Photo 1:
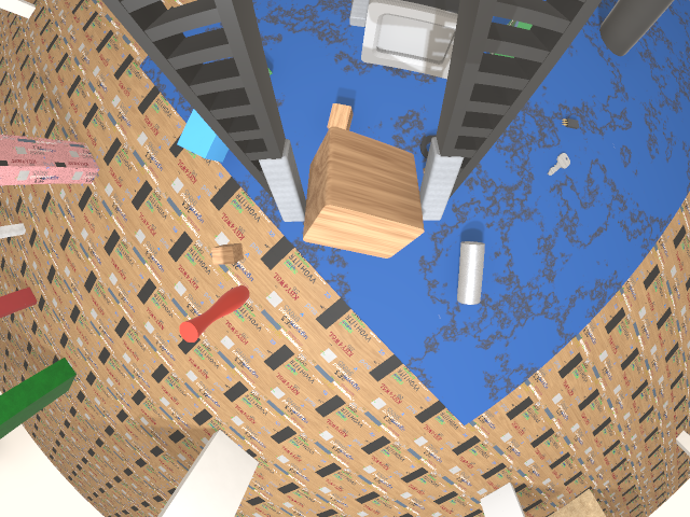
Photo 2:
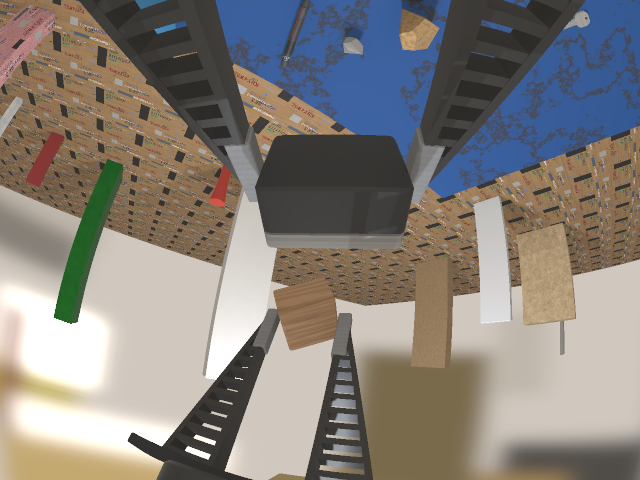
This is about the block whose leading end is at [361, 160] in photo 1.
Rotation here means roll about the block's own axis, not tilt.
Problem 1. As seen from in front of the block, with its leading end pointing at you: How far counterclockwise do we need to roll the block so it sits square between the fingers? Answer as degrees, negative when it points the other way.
-26

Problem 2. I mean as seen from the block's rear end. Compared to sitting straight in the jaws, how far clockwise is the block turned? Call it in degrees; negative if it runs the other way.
26

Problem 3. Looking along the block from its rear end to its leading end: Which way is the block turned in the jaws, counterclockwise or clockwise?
clockwise
